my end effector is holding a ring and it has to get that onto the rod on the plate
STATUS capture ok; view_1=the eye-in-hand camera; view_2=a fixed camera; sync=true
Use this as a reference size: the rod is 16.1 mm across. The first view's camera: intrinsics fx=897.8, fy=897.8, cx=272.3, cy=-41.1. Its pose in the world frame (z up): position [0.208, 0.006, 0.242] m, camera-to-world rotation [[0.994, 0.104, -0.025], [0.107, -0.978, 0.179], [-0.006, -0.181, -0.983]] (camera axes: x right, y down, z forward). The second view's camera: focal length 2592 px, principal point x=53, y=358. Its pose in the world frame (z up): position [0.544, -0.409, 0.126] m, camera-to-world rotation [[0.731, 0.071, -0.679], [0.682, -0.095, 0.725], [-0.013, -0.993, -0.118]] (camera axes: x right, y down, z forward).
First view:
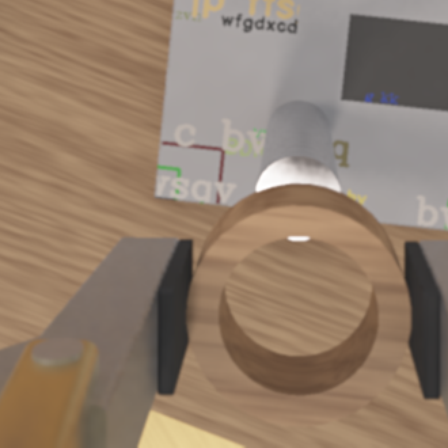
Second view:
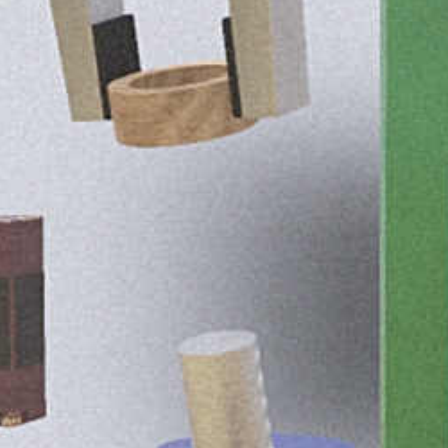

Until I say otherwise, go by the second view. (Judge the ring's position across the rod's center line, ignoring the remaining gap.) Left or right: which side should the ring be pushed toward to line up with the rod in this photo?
left
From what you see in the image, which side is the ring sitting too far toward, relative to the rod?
The right
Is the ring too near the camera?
No
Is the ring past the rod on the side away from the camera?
Yes
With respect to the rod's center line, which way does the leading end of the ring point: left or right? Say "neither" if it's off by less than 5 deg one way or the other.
neither
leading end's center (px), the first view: x=298, y=283
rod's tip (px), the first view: x=298, y=197
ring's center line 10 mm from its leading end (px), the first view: x=298, y=314
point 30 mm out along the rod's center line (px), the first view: x=298, y=256
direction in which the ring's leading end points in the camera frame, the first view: [0.03, -0.04, 1.00]
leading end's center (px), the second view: x=187, y=129
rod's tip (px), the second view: x=216, y=342
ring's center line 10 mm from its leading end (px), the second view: x=180, y=80
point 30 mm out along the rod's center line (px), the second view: x=194, y=199
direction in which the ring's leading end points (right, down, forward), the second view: [0.16, 0.95, 0.27]
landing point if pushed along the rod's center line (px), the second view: x=220, y=340
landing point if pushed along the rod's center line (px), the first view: x=298, y=190
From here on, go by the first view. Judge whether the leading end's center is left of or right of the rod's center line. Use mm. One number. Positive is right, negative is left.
0.0
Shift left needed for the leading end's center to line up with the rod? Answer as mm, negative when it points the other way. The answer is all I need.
0.0
